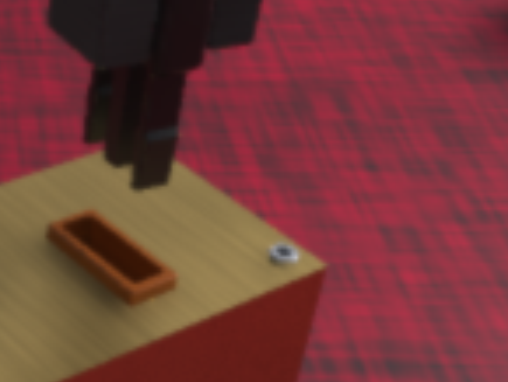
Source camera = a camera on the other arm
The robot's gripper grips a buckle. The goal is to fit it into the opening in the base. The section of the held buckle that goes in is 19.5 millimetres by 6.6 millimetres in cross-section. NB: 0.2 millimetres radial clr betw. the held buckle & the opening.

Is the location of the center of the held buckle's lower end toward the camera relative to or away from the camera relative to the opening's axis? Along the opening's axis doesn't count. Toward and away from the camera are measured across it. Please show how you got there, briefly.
Bottom at (124, 161), opening at (111, 248)
Gap along the axis ≈ 11.5 mm
Pushed straight in, it lands at (116, 217)
Its miss has a component of 30.5 px away from the camera
Scale that way ≈ 3.26 px/mm
Offset = 30.5 / 3.26 = 9.4 mm
Final answer: Away
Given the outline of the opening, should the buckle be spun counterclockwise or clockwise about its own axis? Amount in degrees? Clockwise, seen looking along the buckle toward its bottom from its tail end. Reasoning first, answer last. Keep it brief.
Across its bottom, its midline runs from (108, 165) to (141, 158)
Matched to the opening, that would run from (109, 166) to (139, 156)
So it's rolled about 9° clockwise
Final answer: 9° counterclockwise
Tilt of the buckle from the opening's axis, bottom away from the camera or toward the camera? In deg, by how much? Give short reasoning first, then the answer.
If it were straight, the buckle would be seen about 59° from end-on
It's seen about 59° from end-on
Its tail end leans 59 - 59 = 0°
Final answer: 0°
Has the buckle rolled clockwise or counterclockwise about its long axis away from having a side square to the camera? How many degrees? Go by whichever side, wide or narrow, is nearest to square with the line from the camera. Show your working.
Across its bottom, its midline runs from (108, 165) to (141, 158)
Square to the camera, that would run from (105, 158) to (144, 164)
So it's rolled about 36° counterclockwise
Final answer: 36° counterclockwise
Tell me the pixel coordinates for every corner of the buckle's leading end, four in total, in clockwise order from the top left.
(82, 140), (114, 133), (169, 184), (135, 192)
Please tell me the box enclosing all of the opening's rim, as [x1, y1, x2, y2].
[58, 213, 166, 285]
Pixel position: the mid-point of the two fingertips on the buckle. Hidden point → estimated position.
(149, 34)
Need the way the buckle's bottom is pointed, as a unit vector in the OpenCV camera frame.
[-0.07, 0.80, 0.60]
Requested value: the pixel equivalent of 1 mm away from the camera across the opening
3.4
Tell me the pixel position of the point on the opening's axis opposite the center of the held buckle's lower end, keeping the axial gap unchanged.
(120, 190)
